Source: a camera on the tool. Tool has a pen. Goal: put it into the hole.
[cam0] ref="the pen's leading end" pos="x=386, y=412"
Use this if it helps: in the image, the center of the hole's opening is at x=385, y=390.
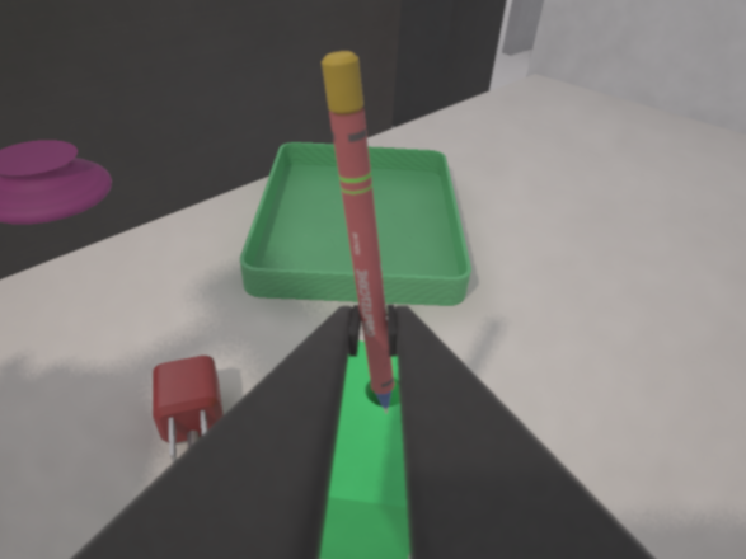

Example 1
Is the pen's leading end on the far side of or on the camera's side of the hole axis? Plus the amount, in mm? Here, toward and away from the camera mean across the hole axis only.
Camera's side, 18.6 mm
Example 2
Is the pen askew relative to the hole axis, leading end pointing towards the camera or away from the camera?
Towards
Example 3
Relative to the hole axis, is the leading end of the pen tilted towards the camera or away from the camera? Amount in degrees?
Towards, 2°
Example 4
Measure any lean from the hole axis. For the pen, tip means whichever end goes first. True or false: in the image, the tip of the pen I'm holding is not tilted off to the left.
True
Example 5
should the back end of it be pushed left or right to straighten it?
right
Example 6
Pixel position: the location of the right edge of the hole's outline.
x=404, y=392
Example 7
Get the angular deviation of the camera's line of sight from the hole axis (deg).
39°
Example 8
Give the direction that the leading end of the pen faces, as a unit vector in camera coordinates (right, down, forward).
[0.09, 0.80, 0.60]
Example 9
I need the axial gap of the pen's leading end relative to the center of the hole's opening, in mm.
11.3 mm
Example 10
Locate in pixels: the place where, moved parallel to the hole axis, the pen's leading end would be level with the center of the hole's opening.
x=384, y=431
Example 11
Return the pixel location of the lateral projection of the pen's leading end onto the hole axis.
x=387, y=371
